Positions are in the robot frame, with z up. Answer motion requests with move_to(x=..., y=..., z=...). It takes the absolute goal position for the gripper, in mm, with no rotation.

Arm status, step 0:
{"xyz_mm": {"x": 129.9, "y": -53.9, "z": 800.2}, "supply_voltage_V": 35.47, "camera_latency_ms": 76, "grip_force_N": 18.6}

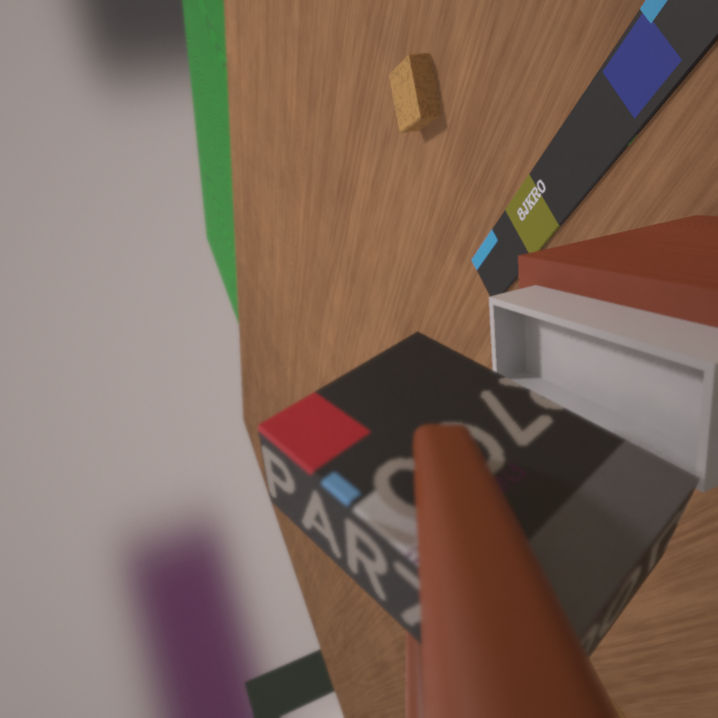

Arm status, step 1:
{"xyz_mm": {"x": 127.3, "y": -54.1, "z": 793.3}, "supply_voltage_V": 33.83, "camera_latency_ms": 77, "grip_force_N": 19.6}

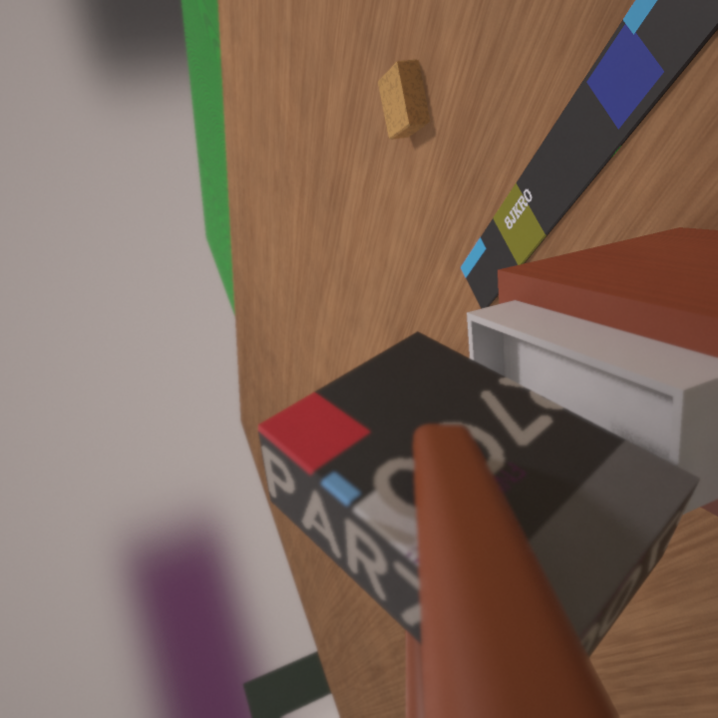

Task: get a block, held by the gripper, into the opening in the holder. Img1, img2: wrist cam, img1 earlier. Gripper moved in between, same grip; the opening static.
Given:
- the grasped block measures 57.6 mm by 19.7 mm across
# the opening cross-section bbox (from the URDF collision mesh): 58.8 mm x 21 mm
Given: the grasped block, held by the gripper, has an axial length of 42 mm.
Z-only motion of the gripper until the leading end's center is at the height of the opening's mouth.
move_to(x=127.3, y=-54.1, z=780.4)
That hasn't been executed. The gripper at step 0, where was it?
{"x": 129.9, "y": -53.9, "z": 800.2}
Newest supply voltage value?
33.83 V
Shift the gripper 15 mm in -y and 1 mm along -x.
move_to(x=126.3, y=-69.1, z=793.3)
